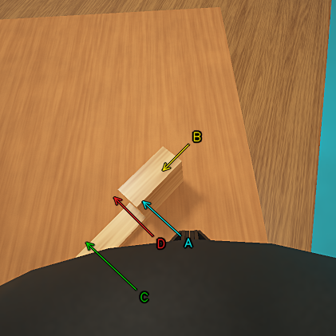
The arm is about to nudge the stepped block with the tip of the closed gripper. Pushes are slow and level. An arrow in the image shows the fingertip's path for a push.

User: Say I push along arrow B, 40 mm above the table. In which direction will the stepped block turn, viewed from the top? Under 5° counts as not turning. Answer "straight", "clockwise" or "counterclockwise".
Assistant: straight
